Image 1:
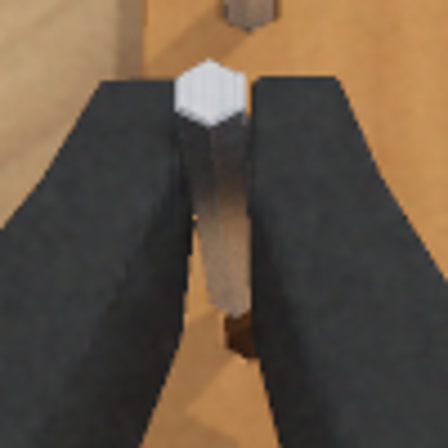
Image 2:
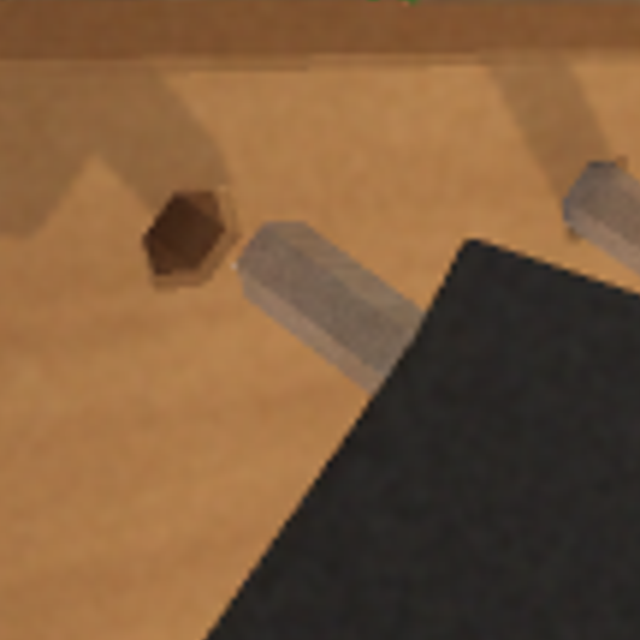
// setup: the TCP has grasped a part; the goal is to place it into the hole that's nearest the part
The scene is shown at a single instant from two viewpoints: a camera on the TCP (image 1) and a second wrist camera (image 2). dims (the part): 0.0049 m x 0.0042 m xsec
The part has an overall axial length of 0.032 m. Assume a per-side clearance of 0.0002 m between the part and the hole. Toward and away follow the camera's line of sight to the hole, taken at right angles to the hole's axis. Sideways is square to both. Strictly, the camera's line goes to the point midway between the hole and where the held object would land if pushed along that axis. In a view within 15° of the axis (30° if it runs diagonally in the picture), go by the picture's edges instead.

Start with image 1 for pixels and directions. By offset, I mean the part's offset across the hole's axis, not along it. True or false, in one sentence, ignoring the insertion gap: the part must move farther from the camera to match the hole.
False, it must not move farther from the camera.

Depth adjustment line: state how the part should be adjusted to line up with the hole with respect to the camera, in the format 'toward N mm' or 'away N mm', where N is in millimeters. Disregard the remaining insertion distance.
toward 1.7 mm

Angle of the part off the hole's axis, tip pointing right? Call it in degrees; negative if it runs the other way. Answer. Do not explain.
0.3

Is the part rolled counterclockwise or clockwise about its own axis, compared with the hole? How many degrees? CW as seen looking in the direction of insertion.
0.0°

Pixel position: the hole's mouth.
(250, 328)

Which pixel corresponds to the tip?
(236, 290)

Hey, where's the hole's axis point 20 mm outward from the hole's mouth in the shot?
(239, 224)

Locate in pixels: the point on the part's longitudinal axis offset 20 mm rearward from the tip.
(221, 177)

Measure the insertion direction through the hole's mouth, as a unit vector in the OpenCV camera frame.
[0.03, 0.45, 0.89]

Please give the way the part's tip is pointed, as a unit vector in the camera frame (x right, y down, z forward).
[0.03, 0.45, 0.89]

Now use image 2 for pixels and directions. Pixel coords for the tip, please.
(269, 256)

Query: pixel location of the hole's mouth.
(191, 238)

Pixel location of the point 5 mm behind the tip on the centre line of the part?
(330, 302)

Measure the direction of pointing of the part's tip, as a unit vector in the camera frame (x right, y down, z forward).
[-0.72, -0.52, 0.46]

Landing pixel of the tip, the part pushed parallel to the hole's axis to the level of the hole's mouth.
(221, 219)

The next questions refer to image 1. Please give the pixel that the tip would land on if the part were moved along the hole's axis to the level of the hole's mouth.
(238, 309)

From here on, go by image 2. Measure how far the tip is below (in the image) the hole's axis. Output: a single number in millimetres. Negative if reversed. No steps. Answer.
-1.7
